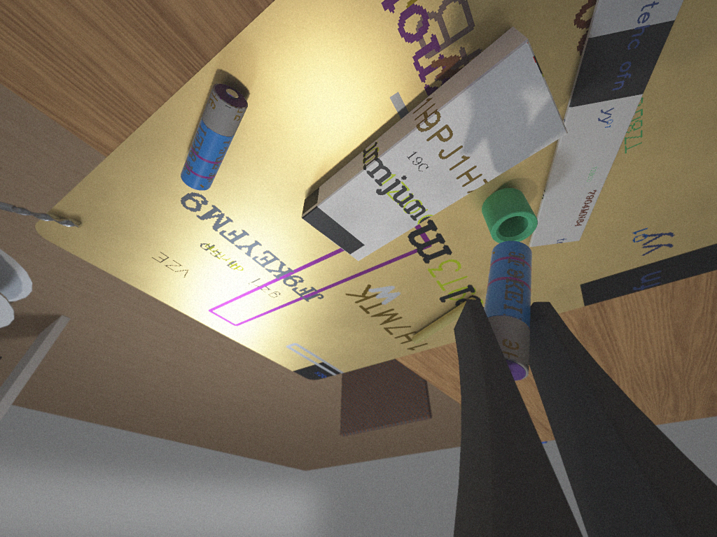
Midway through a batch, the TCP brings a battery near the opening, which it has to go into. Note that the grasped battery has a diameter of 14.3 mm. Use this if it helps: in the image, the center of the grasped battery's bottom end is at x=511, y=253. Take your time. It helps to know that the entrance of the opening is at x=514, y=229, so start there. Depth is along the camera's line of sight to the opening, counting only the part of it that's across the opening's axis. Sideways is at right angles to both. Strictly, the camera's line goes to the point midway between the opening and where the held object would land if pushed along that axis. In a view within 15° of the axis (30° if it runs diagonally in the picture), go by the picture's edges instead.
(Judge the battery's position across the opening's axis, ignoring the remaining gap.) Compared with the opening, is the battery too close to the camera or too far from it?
Too close

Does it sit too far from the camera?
No.

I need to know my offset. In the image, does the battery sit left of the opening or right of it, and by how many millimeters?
Left of it, 5.2 mm

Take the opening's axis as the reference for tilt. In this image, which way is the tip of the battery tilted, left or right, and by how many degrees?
Right, 17 degrees

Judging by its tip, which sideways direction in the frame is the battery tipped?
Right
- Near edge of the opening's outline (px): x=510, y=220
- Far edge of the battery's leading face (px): x=516, y=266
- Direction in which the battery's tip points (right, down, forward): [0.34, -0.72, 0.60]
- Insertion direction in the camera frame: [0.00, -0.75, 0.66]

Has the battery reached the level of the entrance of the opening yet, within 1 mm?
No
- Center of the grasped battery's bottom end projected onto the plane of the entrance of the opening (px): x=484, y=191
